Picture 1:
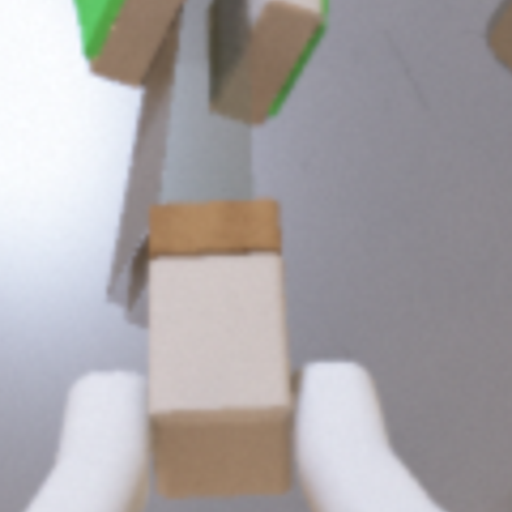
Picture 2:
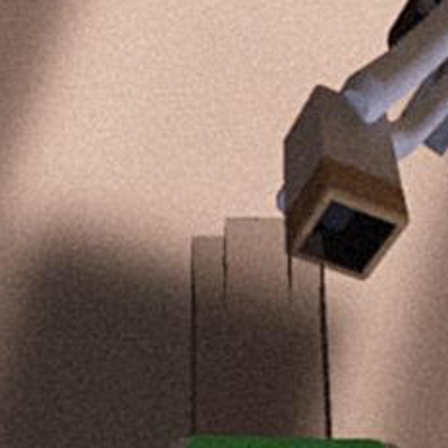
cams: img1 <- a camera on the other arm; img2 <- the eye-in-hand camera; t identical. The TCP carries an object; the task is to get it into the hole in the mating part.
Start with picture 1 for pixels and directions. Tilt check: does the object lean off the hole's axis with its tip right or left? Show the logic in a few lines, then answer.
Tip at [174, 311]
30 mm back along its center line: [192, 93]
If it were straight, that would be at [171, 93]
The difference has a component of 21.3 px right
At about 9.79 px/mm, that's 21.3 / 9.79 = 2.2 mm
Its tail end leans asin(2.2 / 30) = 4° that way, so its tip points left
Answer: Left

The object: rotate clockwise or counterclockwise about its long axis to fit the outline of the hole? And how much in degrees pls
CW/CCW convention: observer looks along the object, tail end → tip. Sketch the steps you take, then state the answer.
Across its tip, its midline runs from [138, 300] to [210, 323]
Matched to the hole, that would run from [136, 311] to [213, 312]
So it's rolled about 25° counterclockwise
Answer: 25° clockwise

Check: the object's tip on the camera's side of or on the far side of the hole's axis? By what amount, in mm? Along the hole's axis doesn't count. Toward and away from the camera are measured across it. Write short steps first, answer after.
Picture 1: tip at [174, 311], hole at [215, 243]
Picture 2: tip at [256, 241], hole at [346, 238]
Let g be the gap along the axis, d the offset away from picture 1's camera, and s the offset to the right in picture 1
s ≈ -3.8 mm
In picture 1 it looks -6.1 mm out along the axis: 0.72 g - 0.7 d - 0.01 s = -6.1
In picture 2 it looks -10.3 mm across the axis (right is positive): -0.85 d + 0.53 s = -10.3
Solving: g = 1.0 mm, d = 9.7 mm
Answer: 9.7 mm to the far side

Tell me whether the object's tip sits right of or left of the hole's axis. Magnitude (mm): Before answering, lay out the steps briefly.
Tip at [174, 311], hole at [215, 243]
Gap along the axis ≈ 0.9 mm
Pushed straight in, it lands at [174, 318]
Its miss has a component of 42.7 px left
Scale that way ≈ 11.15 px/mm
Offset = 42.7 / 11.15 = 3.8 mm
Answer: 3.8 mm left
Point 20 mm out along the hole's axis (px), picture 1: [210, 91]
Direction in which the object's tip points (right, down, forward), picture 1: [-0.06, 0.77, -0.64]
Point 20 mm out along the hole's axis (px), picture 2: [362, 375]
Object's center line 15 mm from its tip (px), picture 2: [258, 332]
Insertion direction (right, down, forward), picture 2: [-0.01, -0.60, 0.80]
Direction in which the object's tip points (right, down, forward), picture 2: [-0.04, -0.54, 0.84]
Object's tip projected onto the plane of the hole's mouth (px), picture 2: [256, 236]
